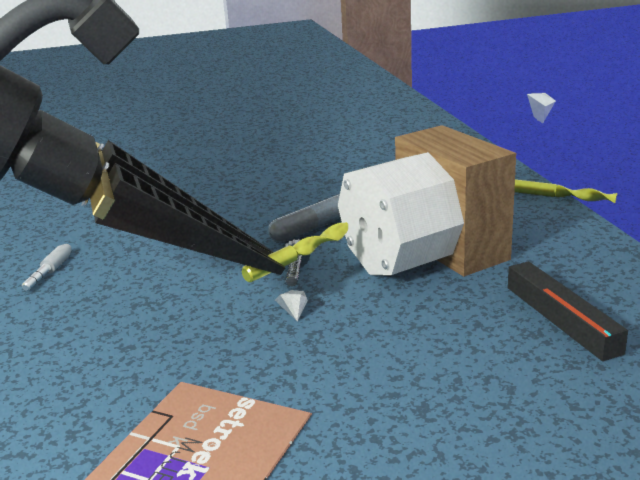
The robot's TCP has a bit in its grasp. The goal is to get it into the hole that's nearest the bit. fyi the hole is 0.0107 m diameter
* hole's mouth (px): (363, 224)
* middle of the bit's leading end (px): (345, 228)
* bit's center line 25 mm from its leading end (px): (317, 241)
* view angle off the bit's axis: 52 degrees
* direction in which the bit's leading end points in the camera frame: [0.74, -0.35, 0.58]
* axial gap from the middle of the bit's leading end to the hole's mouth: 13.5 mm
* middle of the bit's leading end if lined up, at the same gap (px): (345, 230)
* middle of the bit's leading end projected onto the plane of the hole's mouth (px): (363, 222)
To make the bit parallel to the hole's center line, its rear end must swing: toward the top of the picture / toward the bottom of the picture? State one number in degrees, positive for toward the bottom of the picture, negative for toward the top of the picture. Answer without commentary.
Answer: -7
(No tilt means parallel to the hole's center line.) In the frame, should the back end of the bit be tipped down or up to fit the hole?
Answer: up
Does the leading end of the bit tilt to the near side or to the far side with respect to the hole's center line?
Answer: far side
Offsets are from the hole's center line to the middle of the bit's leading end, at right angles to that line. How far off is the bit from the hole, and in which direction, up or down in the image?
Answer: 1.3 mm up
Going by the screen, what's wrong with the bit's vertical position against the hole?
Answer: It's high
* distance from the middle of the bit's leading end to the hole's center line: 1.5 mm
